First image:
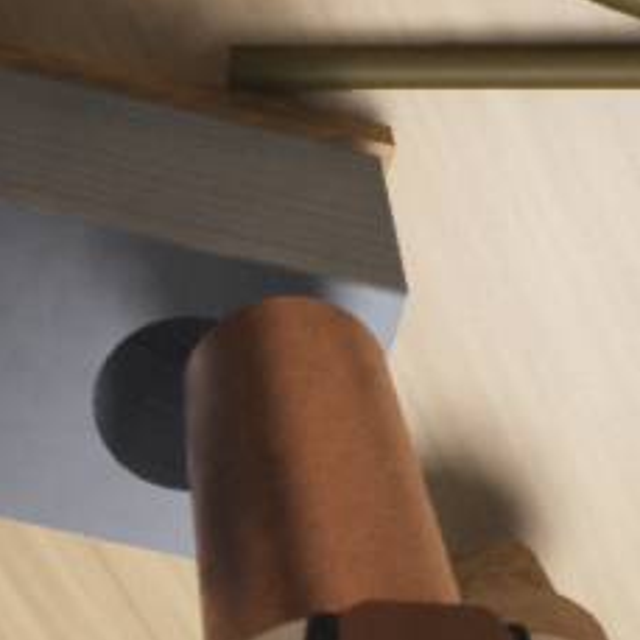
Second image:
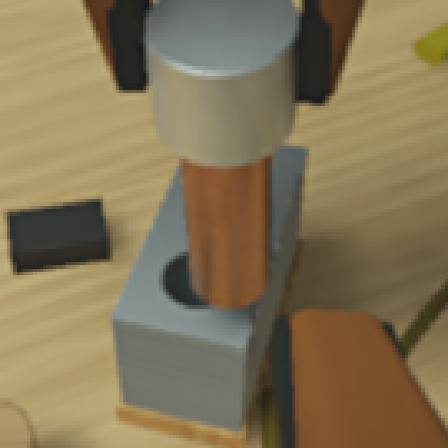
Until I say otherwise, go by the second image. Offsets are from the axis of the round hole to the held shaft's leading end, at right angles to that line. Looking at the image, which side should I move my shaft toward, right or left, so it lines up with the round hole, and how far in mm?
Left, 7 mm
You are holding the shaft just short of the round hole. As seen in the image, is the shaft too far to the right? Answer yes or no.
Yes
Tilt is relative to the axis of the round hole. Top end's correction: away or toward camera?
away
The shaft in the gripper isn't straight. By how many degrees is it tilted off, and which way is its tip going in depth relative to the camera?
4°, tip away from the camera
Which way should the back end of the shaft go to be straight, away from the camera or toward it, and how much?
Away from the camera, 4 degrees.
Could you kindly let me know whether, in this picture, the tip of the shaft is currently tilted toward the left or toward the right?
The tip is tilted toward the right.
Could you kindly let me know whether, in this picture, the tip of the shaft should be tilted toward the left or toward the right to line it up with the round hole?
The tip should be tilted toward the left.
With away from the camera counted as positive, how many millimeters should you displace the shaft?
9 mm
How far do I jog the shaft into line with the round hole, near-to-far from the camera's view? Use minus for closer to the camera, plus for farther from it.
+9 mm
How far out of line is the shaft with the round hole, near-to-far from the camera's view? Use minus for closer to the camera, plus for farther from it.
-9 mm
